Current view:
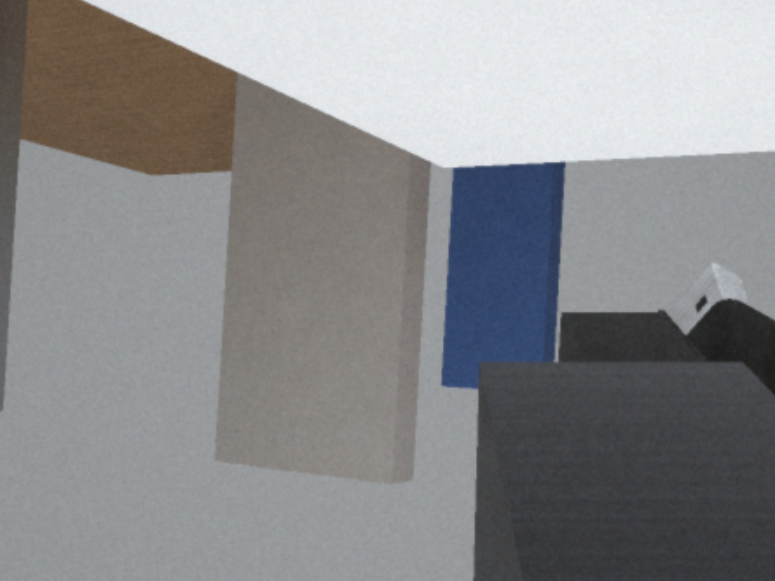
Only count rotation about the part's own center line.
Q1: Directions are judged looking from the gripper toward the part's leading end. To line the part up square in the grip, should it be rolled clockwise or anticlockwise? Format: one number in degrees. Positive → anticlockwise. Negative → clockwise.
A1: 28
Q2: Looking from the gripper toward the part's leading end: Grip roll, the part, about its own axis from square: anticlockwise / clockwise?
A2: Clockwise
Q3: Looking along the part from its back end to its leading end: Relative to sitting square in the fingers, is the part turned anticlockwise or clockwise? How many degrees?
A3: Clockwise, 28°
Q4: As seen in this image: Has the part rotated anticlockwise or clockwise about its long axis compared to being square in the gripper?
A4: Clockwise
